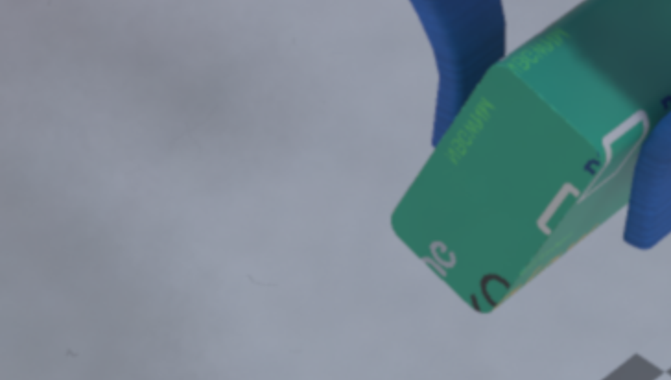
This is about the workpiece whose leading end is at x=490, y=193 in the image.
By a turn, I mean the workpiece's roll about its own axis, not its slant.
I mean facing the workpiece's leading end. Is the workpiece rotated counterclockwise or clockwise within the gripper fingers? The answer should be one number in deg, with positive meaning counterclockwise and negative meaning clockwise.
-22

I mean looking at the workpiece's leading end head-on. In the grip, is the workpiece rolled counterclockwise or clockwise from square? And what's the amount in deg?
Clockwise, 22°
